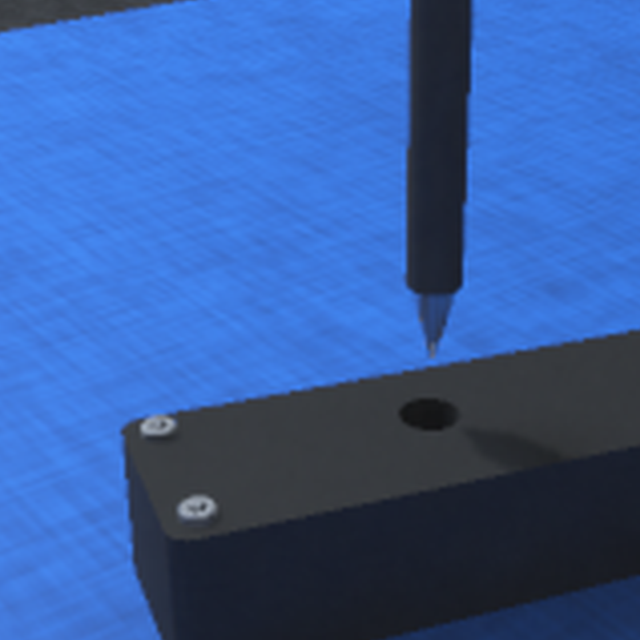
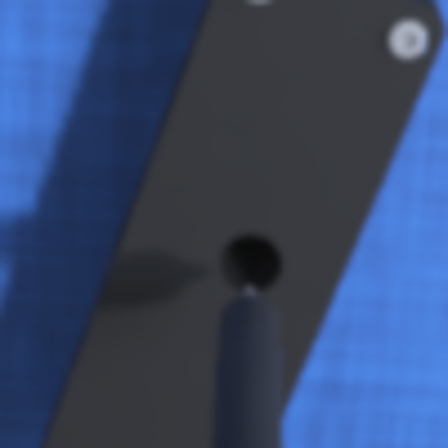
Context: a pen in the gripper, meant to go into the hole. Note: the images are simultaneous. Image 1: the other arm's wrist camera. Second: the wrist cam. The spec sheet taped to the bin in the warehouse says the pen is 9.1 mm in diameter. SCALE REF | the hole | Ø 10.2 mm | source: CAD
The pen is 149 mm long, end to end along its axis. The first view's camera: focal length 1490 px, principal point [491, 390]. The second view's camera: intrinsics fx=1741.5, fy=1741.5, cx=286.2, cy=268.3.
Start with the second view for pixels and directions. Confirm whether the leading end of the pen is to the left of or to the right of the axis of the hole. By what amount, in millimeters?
right, 0.1 mm
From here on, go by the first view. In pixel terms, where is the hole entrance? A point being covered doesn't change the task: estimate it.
[429, 414]
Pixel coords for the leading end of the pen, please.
[432, 356]
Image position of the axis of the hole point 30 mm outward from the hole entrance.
[434, 249]
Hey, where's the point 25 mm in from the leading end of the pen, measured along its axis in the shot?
[436, 214]
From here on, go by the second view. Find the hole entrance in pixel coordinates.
[250, 263]
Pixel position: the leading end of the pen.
[250, 290]
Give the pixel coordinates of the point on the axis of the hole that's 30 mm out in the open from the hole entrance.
[247, 338]
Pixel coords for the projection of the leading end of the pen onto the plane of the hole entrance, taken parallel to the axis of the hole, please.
[251, 265]
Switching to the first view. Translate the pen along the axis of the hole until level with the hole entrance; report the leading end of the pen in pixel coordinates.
[430, 413]
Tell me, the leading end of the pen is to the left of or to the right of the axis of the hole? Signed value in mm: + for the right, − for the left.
+0.1
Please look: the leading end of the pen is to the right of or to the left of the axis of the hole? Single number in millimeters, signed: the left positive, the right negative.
-0.1
